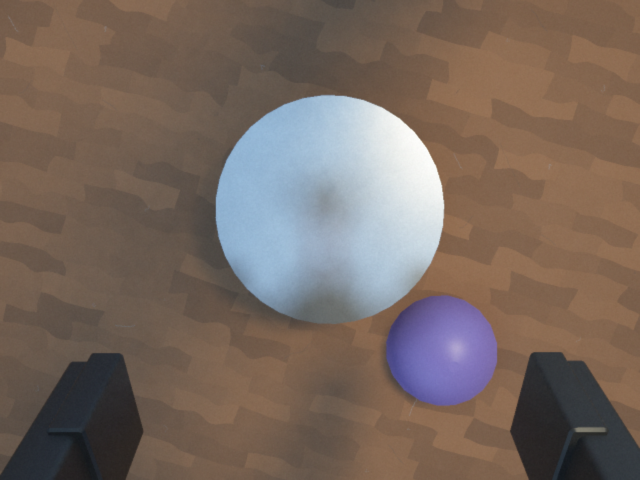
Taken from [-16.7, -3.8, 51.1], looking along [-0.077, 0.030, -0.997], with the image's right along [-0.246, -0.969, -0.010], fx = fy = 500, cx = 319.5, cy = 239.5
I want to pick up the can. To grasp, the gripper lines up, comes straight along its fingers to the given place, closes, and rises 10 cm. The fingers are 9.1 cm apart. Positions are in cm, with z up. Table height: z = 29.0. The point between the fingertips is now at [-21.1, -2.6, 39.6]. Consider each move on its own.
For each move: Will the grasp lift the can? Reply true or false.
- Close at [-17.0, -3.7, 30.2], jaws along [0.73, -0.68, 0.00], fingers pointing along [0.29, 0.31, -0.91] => true
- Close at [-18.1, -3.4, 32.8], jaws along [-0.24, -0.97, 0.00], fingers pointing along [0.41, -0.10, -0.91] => false
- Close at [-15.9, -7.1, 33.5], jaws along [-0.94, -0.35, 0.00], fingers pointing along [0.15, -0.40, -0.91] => false
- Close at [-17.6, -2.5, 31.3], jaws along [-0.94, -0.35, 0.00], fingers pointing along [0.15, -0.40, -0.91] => true
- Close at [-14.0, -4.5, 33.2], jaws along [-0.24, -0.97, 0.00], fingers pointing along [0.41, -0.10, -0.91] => false
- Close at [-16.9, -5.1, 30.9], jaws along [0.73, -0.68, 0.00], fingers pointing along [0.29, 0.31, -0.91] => false
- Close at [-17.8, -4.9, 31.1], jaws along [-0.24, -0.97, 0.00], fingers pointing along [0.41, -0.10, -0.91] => false
